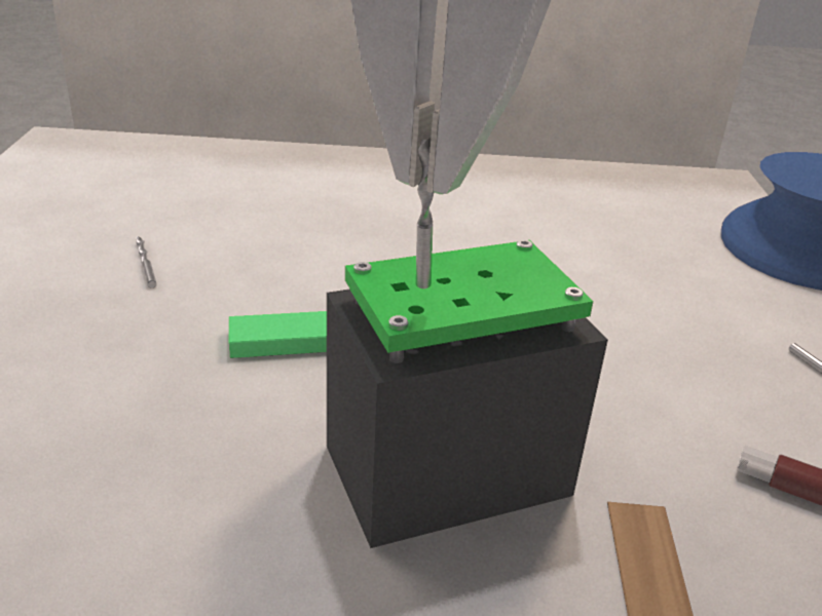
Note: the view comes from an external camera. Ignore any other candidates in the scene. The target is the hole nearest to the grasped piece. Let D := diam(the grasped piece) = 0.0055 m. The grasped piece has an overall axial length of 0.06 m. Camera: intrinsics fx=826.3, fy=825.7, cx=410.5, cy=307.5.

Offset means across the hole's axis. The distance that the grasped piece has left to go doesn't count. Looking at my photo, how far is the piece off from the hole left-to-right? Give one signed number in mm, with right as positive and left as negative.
+2.0 mm

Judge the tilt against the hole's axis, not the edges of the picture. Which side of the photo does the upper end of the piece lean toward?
The left.

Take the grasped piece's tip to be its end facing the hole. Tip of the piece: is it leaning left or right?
Right.

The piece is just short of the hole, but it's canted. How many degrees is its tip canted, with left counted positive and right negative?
-2°

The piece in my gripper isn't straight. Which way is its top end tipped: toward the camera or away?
Toward the camera.
